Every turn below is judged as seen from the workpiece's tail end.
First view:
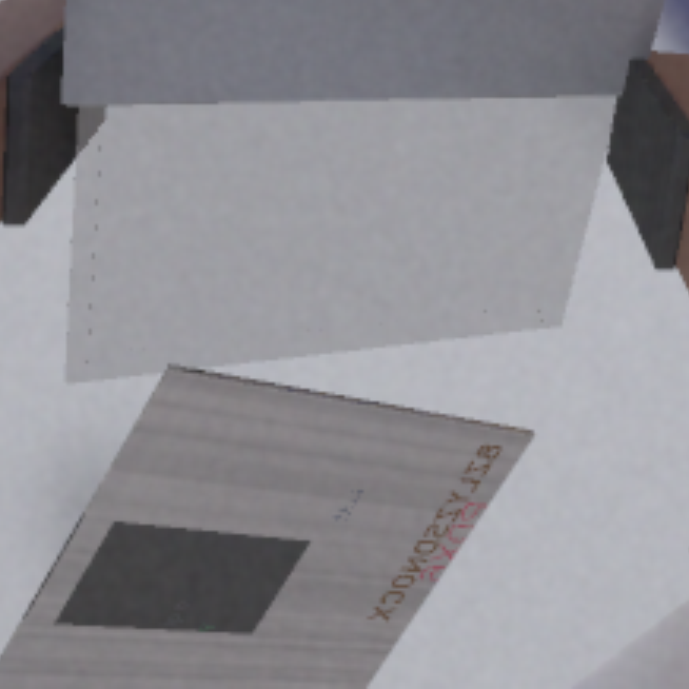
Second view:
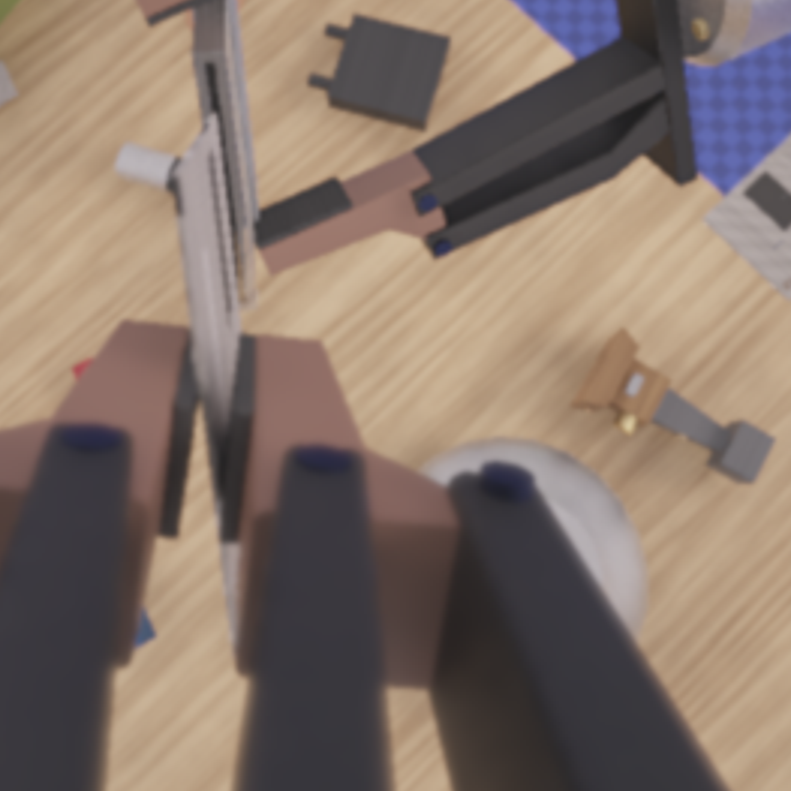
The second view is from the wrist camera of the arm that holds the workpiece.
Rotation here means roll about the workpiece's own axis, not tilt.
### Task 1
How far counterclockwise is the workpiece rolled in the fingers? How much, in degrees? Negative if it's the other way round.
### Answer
13

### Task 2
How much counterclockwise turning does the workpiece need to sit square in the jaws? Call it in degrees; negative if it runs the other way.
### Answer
-13
